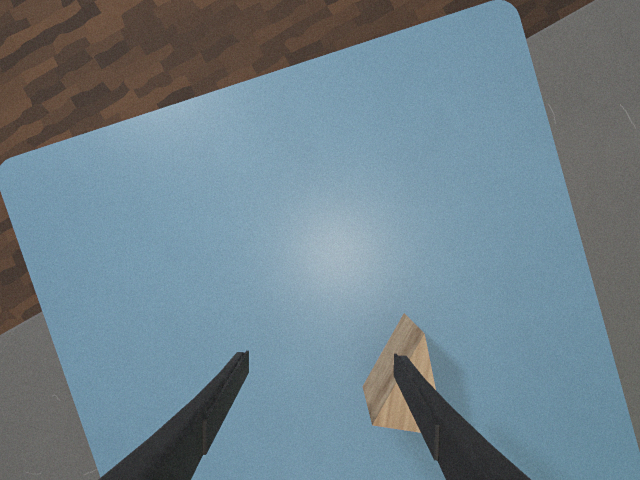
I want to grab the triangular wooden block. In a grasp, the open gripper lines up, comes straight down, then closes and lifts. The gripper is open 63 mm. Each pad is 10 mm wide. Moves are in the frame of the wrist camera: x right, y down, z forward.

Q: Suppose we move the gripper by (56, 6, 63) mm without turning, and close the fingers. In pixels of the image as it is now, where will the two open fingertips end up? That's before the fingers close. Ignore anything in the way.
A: (356, 326) and (449, 327)

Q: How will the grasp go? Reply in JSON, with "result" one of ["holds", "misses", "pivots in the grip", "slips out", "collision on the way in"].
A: {"result": "holds"}

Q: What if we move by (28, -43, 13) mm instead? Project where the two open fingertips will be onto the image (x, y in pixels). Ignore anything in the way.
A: (313, 261) and (443, 263)

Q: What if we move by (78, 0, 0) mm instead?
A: (426, 361) and (571, 364)
